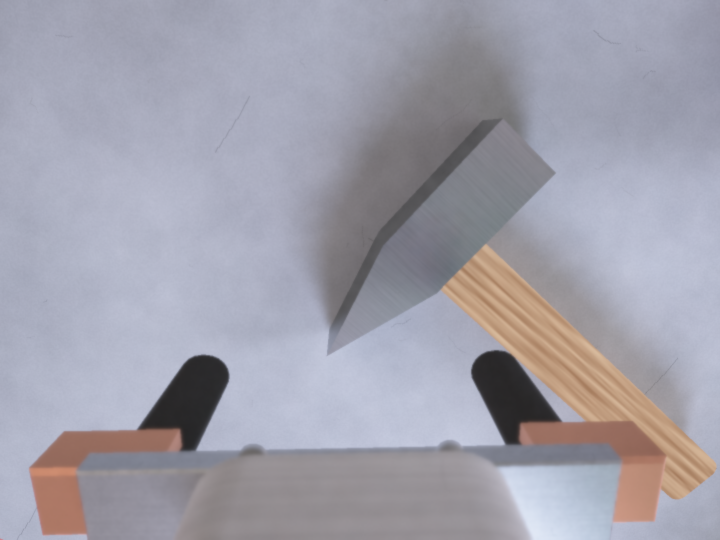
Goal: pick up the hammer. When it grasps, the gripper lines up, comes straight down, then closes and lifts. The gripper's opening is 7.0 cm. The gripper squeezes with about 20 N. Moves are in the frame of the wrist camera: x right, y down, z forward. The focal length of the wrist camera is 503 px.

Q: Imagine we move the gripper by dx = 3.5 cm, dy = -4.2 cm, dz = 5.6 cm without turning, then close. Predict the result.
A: It's held firmly, and lifts cleanly.

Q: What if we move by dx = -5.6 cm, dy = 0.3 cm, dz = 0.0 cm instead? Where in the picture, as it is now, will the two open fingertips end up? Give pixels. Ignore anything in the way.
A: (36, 385) and (279, 381)

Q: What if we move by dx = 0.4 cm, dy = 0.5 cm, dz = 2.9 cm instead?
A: (262, 372) and (463, 368)

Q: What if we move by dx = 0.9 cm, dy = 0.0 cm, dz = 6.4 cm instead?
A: (291, 342) and (459, 340)

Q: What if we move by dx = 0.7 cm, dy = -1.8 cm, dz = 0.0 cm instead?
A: (252, 311) and (493, 308)

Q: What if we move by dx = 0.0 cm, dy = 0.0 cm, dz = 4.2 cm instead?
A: (259, 351) and (446, 348)

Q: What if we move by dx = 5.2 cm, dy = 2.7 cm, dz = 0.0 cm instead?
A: (409, 468) and (649, 463)

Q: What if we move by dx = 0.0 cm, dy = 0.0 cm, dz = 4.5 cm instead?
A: (260, 350) and (444, 347)

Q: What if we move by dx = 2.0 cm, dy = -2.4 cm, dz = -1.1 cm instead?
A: (293, 294) and (553, 291)
